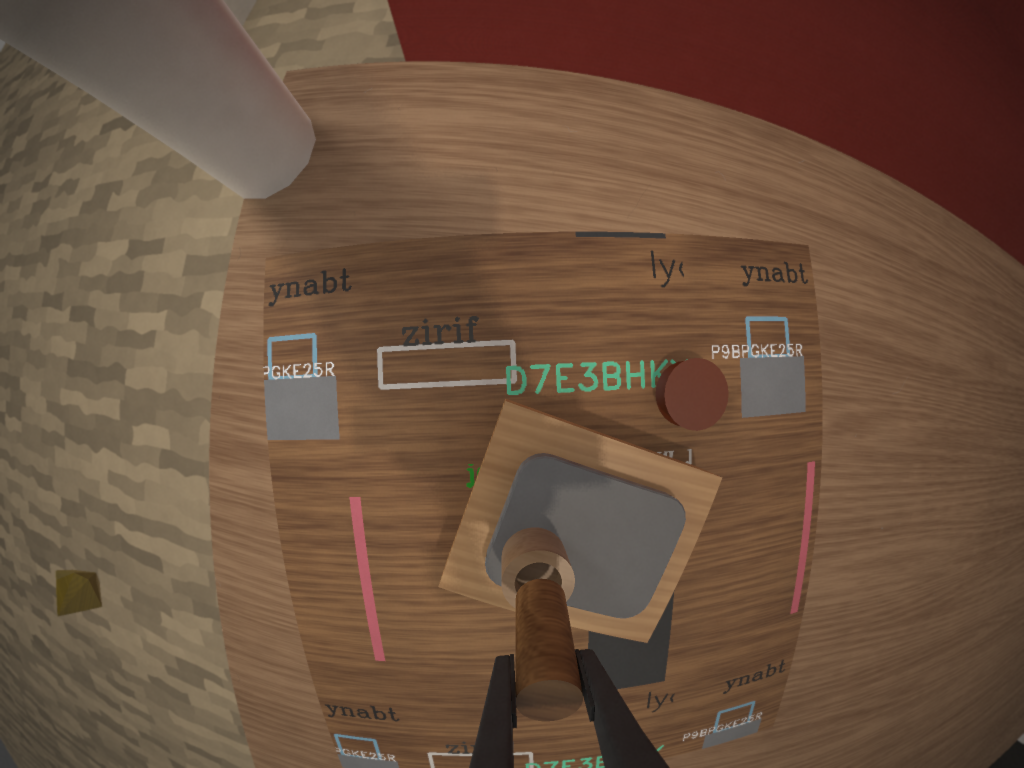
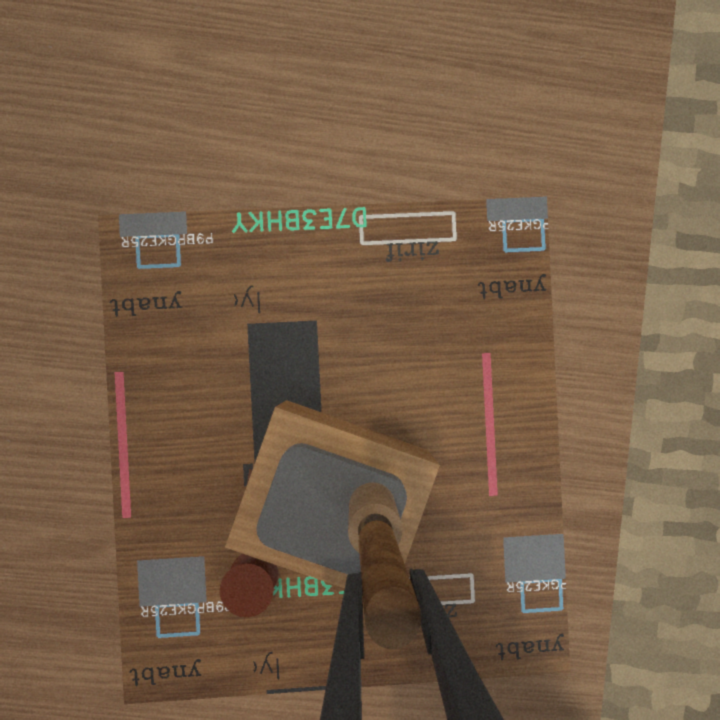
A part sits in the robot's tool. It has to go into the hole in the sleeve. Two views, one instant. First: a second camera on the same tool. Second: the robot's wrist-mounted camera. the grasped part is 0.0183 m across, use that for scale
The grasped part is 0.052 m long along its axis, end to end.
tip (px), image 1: [540, 598]
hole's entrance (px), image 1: [538, 583]
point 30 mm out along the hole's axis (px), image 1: [545, 622]
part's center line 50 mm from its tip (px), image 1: [548, 696]
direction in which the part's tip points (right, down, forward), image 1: [0.01, -0.12, 0.99]
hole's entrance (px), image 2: [375, 531]
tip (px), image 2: [376, 540]
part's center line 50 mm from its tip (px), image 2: [392, 613]
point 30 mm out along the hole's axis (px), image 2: [380, 571]
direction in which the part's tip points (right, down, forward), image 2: [-0.05, 0.12, 0.99]
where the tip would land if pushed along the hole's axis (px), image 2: [375, 528]
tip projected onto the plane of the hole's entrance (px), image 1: [538, 586]
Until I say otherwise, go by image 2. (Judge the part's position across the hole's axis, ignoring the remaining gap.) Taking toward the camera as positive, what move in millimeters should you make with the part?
-1 mm
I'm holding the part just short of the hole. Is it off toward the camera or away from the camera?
It's off toward the camera.
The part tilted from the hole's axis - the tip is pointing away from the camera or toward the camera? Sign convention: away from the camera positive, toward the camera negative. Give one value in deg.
+7
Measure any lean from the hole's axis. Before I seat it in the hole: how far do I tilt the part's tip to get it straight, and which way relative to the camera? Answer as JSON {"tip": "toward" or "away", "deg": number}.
{"tip": "toward", "deg": 7}
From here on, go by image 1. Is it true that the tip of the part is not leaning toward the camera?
No
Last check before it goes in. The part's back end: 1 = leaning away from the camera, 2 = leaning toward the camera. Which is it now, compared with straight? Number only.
1
